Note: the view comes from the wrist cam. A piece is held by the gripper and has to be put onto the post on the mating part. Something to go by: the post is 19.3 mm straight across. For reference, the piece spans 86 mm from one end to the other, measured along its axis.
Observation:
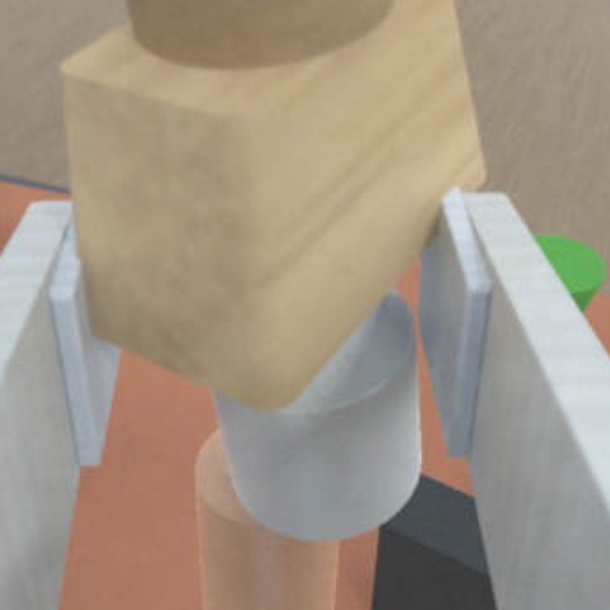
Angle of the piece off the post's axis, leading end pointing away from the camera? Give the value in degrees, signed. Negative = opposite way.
3
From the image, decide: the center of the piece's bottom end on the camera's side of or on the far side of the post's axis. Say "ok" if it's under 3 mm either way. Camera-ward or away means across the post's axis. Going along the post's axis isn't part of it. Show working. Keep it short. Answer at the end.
Leading end at [325, 461], post at [269, 456]
Gap along the axis ≈ 1.7 mm
Pushed straight on, it lands at [324, 470]
Its miss has a component of 11.8 px towards the camera
Scale that way ≈ 5.95 px/mm
Offset = 11.8 / 5.95 = 2.0 mm
So: ok
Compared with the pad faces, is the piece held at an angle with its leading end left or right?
right
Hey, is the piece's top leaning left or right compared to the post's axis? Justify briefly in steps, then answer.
Leading end at [325, 461]
50 mm back along its center line: [278, 118]
If it were straight, that would be at [342, 103]
The difference has a component of 64.6 px left
At about 10.53 px/mm, that's 64.6 / 10.53 = 6.1 mm
Its top leans asin(6.1 / 50) = 7° that way, so its leading end points right
So: left
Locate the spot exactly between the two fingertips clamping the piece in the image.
[269, 245]
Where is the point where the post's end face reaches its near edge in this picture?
[266, 504]
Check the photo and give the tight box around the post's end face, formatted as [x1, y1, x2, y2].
[209, 414, 328, 504]
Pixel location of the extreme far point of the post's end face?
[271, 414]
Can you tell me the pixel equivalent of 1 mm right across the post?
7.8
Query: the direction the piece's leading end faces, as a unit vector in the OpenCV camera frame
[0.12, 0.78, 0.61]
